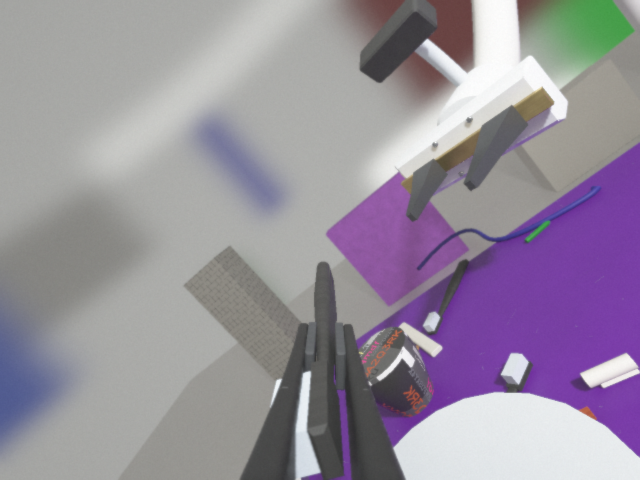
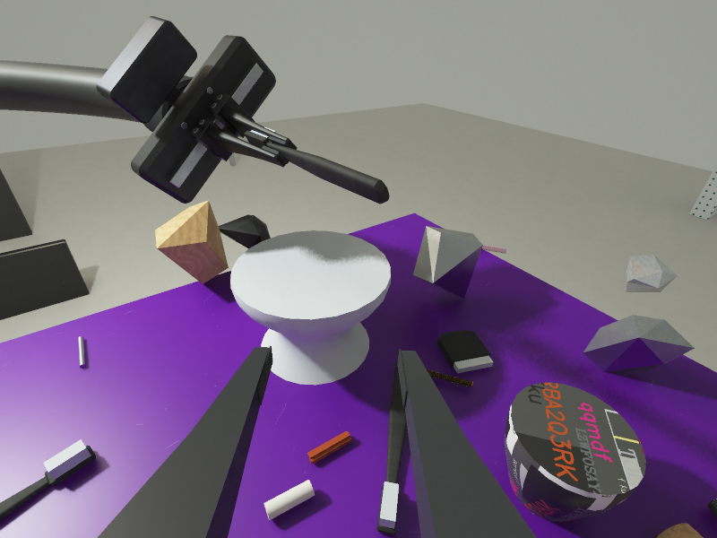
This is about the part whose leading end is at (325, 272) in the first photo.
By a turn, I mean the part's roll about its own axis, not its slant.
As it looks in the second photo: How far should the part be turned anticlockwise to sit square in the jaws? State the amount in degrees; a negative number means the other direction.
17
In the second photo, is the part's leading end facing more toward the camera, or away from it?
Toward
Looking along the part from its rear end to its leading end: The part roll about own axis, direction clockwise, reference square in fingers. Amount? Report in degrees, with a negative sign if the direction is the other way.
-17
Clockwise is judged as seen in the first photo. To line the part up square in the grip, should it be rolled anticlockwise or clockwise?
Clockwise
